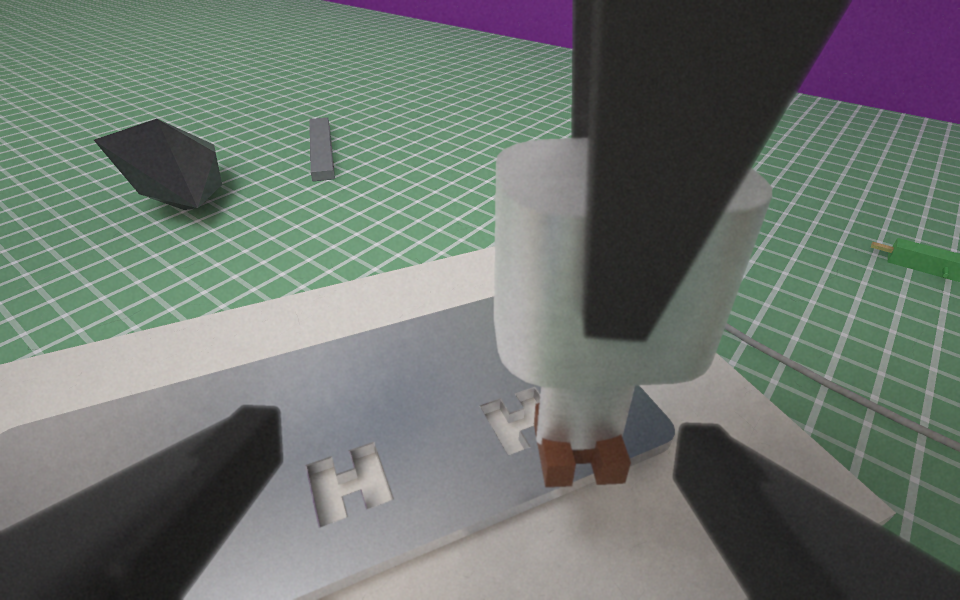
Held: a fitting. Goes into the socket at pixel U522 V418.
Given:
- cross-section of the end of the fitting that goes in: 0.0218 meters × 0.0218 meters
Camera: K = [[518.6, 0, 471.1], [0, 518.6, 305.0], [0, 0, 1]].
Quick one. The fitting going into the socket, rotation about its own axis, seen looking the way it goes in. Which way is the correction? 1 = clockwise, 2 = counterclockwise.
2

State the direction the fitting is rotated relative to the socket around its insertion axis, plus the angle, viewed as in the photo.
clockwise, 21°

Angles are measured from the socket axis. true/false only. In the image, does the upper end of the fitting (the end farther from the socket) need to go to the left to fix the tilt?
false

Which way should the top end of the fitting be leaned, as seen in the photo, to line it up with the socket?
Right

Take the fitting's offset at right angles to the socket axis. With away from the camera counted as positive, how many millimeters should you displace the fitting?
26 mm

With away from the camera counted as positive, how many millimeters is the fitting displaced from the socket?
-26 mm

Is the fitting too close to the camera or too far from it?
Too close

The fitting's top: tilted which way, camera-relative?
Away from the camera.

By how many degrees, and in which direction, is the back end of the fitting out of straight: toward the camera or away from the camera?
2°, away from the camera

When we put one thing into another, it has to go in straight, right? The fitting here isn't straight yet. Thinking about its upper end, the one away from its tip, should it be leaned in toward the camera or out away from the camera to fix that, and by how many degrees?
In toward the camera, 2 degrees.

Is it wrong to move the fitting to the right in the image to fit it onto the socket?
Yes

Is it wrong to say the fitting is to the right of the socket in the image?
No

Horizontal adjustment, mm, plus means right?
-19 mm

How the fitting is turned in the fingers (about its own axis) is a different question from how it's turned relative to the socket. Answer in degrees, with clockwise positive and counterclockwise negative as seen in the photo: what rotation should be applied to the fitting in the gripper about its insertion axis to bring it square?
+8°

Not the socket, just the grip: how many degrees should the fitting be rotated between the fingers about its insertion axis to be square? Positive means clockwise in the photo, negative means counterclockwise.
8°
